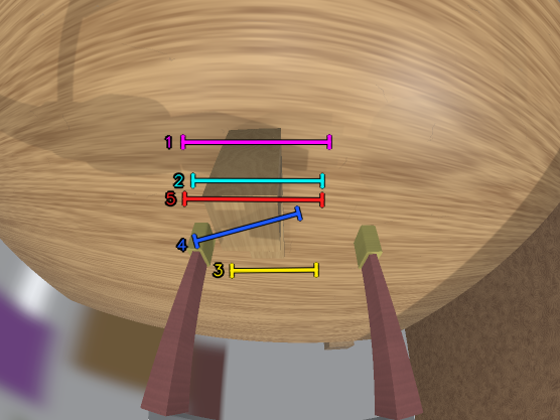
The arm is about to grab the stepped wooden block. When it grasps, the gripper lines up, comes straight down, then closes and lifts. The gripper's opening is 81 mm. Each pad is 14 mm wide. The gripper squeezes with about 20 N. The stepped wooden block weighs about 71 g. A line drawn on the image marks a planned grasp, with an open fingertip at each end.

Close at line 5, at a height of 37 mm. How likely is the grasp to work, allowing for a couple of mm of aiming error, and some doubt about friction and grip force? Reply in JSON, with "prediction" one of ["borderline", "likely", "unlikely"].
{"prediction": "likely"}
